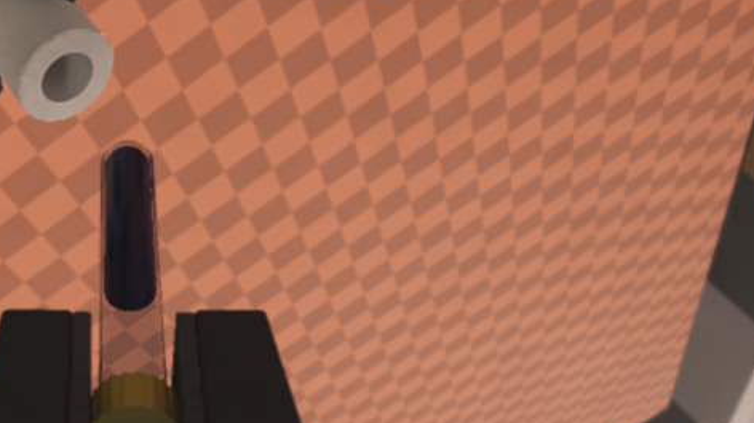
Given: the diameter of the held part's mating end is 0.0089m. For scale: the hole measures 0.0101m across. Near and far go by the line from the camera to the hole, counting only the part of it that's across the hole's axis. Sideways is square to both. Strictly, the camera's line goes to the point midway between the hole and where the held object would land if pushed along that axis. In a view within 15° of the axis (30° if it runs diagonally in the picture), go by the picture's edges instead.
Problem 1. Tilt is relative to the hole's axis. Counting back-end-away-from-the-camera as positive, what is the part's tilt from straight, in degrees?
-25 degrees
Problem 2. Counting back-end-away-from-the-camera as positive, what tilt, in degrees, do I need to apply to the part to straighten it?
25 degrees
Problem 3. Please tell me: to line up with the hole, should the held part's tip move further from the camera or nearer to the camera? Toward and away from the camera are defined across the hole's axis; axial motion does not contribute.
Nearer
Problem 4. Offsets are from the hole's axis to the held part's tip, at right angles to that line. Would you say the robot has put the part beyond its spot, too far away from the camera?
Yes
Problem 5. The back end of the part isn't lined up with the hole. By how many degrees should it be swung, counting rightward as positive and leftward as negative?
+18°
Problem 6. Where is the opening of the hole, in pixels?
(67, 77)
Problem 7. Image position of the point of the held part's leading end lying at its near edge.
(116, 142)
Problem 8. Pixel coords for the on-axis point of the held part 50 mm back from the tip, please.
(132, 366)
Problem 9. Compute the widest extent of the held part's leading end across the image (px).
47 px
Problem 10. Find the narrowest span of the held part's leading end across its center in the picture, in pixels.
41 px
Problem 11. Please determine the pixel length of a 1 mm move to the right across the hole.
5.8
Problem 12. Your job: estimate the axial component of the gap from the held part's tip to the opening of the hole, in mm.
19.2 mm
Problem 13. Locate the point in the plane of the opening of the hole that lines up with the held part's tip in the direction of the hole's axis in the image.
(75, 94)
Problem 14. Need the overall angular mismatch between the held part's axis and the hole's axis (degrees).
30°
